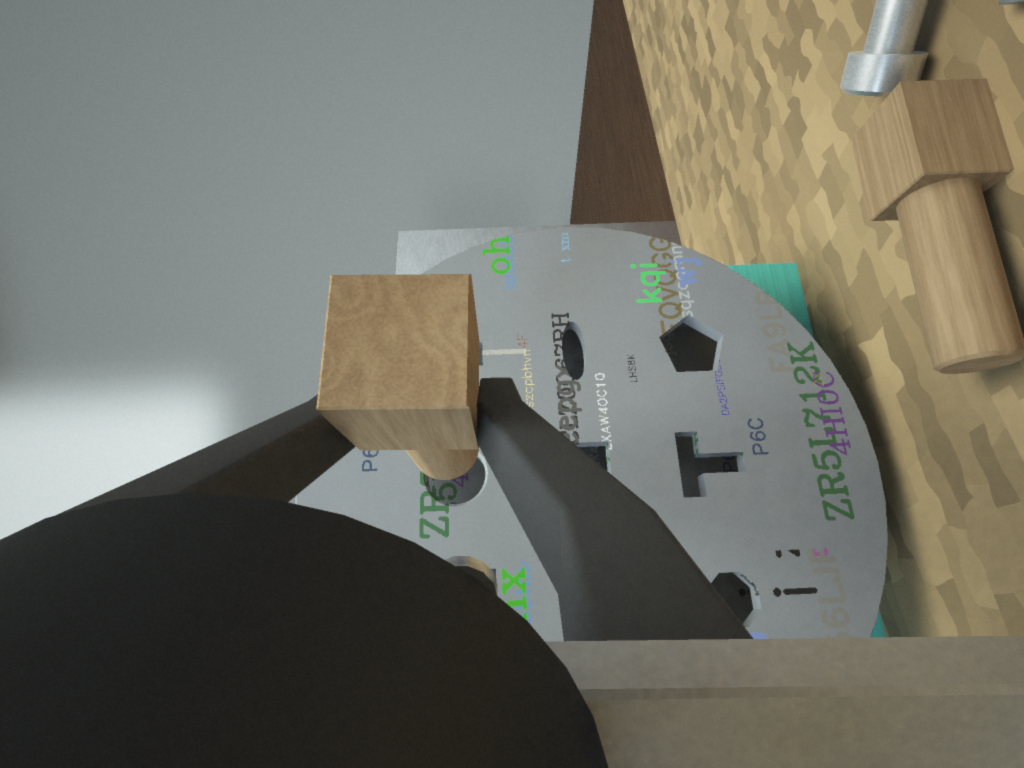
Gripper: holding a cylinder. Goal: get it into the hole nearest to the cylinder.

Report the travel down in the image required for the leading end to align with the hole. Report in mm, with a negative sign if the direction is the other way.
+2
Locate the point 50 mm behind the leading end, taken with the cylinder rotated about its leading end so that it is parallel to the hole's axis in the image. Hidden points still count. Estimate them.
(423, 399)
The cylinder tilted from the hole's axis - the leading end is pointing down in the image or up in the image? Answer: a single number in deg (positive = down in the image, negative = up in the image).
-0.5
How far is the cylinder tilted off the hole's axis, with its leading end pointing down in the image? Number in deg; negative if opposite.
-0.5
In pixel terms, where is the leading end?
(445, 447)
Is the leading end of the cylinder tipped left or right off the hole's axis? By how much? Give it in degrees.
left, 0.4°
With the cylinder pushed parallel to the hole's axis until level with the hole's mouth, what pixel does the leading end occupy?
(455, 468)
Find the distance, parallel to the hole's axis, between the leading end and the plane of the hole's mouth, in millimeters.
Can't tell exactly when looking along the axis: about 17 to 40 mm. A look from the side would help.
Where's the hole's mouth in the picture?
(455, 473)
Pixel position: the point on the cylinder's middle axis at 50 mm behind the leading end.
(425, 401)
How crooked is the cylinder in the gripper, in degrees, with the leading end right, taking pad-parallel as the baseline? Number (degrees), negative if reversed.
0.0
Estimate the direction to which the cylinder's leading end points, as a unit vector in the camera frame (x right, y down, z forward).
[0.00, 0.33, 0.94]
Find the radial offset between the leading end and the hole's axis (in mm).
2 mm
